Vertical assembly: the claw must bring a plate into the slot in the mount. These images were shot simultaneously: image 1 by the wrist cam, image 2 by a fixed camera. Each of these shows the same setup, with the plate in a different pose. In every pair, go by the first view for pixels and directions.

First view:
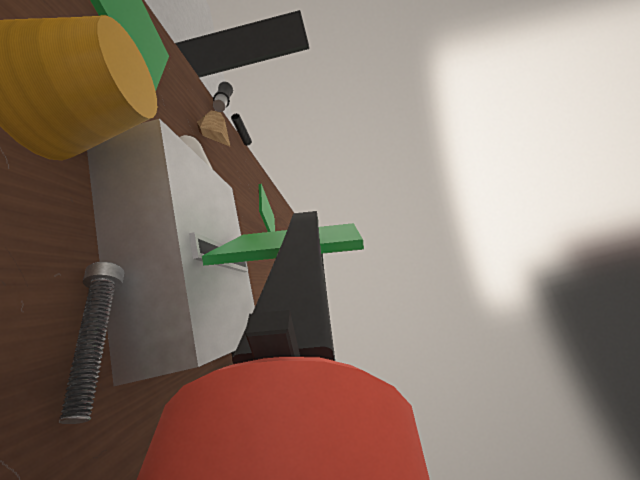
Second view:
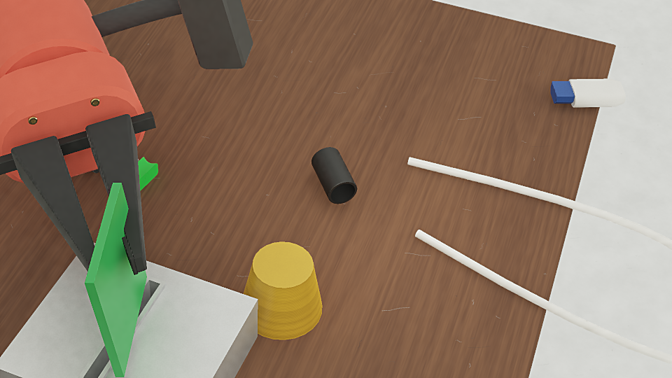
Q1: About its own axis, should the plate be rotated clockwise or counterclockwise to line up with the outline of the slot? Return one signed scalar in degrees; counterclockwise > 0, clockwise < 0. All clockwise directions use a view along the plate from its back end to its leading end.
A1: -19
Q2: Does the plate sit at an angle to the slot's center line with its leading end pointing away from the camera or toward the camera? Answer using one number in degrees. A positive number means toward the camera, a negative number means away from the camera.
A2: -1
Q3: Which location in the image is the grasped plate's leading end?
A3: (226, 247)
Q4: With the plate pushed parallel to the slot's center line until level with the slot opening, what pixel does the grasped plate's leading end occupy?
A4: (223, 248)
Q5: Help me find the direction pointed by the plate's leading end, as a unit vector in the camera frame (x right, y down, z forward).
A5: [-0.99, 0.10, 0.05]
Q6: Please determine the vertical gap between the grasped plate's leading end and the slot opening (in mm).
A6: 1 mm

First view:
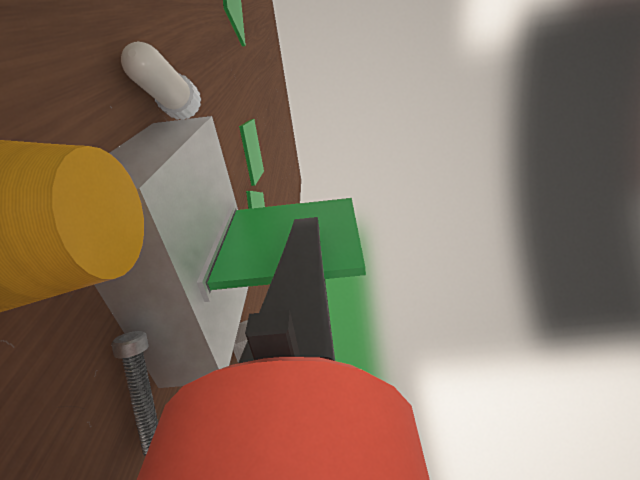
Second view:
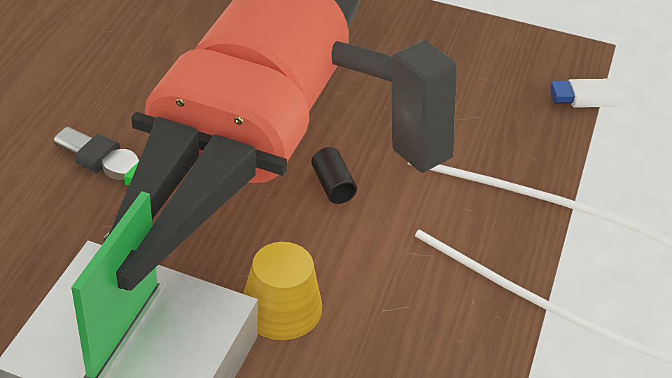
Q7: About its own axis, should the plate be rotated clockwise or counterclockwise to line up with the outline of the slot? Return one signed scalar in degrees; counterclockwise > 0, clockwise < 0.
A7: 0
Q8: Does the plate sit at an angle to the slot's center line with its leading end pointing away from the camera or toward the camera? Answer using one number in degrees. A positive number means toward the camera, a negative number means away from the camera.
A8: 0
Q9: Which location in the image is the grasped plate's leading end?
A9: (225, 244)
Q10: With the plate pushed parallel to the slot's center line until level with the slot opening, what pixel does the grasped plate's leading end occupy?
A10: (224, 244)
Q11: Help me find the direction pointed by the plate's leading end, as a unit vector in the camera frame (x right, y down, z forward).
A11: [-0.99, 0.10, 0.05]
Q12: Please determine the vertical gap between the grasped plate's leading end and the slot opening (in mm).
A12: 0 mm

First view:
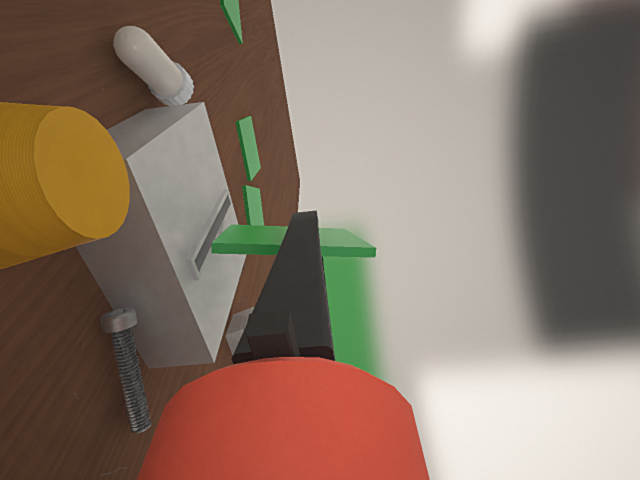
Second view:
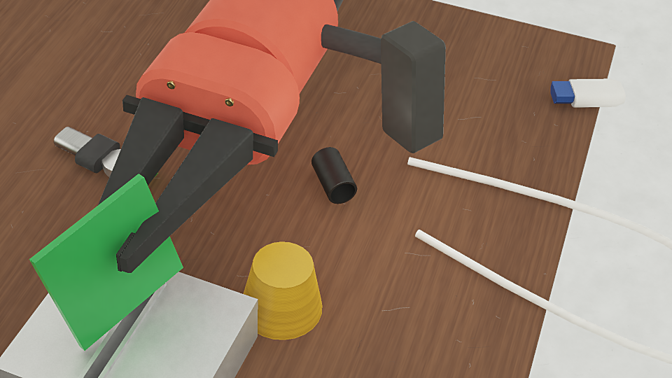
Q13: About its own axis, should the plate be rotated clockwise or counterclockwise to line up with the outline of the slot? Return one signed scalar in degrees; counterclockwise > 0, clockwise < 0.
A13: 23
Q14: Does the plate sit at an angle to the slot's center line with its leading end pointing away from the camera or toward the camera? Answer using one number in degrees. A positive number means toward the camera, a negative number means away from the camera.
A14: 11
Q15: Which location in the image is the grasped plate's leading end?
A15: (222, 236)
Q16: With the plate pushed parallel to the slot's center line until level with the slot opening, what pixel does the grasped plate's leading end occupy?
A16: (210, 237)
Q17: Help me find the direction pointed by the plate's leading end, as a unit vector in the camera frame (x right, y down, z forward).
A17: [-0.99, -0.03, -0.15]
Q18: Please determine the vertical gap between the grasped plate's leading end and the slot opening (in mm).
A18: 6 mm

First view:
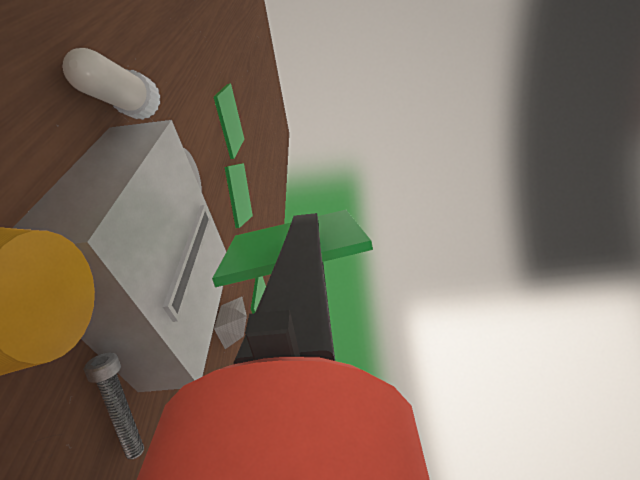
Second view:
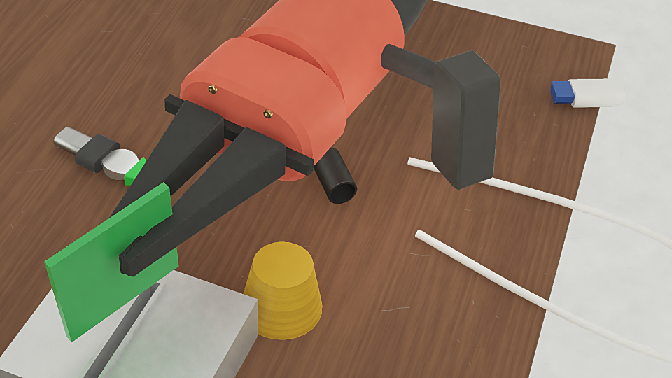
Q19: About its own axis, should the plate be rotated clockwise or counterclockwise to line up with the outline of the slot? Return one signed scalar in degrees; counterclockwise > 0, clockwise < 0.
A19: 25
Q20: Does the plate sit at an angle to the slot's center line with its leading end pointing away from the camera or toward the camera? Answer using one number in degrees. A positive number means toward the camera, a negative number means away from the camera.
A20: 4
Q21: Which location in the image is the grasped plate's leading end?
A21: (226, 257)
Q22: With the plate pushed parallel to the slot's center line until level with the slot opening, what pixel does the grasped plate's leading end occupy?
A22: (191, 260)
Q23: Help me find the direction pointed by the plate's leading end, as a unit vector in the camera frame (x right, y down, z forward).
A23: [-0.97, 0.23, -0.03]
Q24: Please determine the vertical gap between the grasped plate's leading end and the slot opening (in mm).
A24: 18 mm

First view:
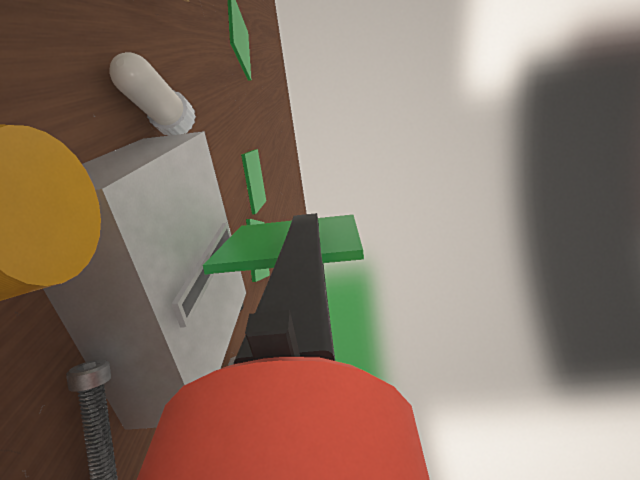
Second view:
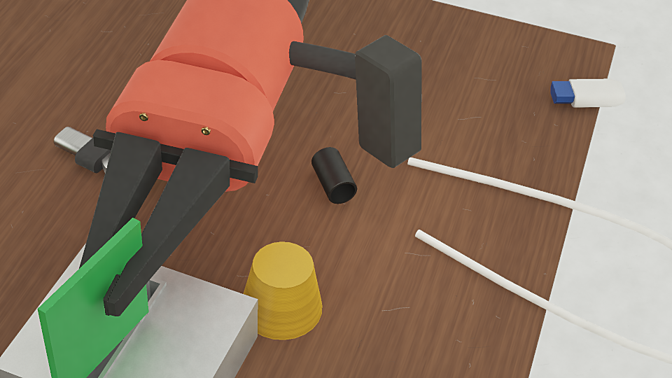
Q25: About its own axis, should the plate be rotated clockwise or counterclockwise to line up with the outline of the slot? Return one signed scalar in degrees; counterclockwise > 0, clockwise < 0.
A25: 10
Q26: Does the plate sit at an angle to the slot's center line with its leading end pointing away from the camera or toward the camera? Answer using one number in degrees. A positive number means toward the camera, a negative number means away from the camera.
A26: 0
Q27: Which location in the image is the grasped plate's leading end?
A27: (225, 246)
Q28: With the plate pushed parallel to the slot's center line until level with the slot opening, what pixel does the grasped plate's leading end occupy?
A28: (221, 246)
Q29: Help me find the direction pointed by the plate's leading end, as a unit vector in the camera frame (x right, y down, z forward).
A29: [-0.99, 0.10, 0.06]
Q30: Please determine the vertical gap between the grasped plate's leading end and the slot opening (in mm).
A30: 2 mm

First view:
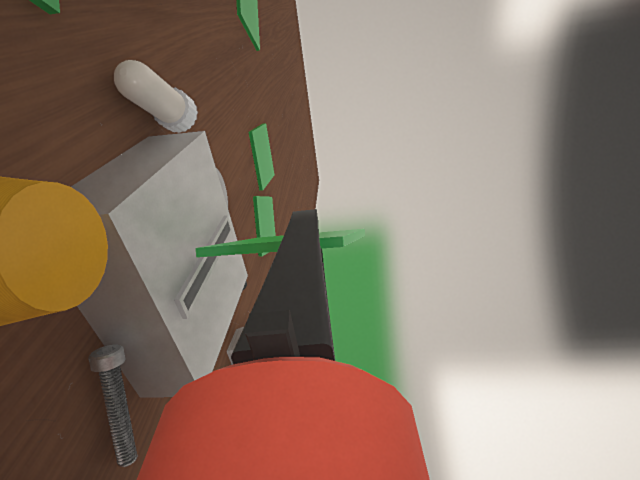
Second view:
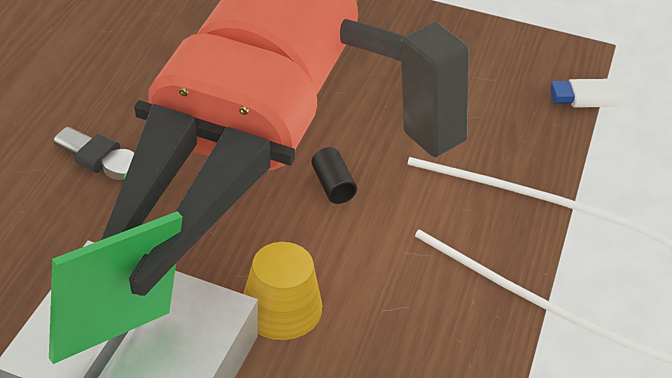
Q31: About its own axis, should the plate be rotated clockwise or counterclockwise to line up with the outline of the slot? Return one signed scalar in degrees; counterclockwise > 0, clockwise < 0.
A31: 30
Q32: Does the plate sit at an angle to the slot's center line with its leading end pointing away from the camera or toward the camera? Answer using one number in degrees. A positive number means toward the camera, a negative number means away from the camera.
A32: -9
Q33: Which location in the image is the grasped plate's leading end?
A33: (232, 245)
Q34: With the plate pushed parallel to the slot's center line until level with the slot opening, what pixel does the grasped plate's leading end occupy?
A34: (217, 246)
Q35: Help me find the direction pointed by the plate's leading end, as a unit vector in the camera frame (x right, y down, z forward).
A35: [-0.96, 0.07, 0.26]
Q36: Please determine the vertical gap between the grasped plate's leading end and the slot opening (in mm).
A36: 8 mm
